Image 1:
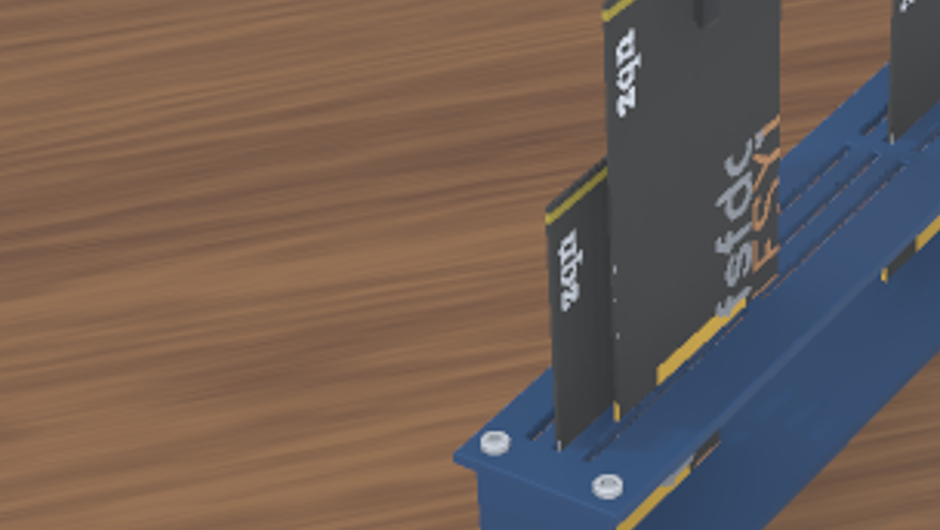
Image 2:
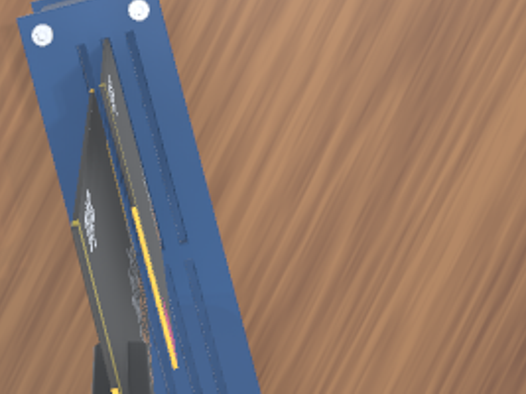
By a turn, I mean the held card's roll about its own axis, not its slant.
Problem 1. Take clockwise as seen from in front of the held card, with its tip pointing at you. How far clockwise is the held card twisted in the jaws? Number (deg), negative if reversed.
13.0
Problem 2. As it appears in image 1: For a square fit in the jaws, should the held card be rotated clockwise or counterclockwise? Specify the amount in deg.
13.0 degrees clockwise
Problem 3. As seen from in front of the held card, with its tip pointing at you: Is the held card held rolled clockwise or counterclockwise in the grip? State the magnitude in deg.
13.0 degrees clockwise
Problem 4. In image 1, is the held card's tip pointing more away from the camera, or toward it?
away
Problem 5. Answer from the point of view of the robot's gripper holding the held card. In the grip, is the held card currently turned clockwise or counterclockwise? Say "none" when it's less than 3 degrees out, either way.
counterclockwise
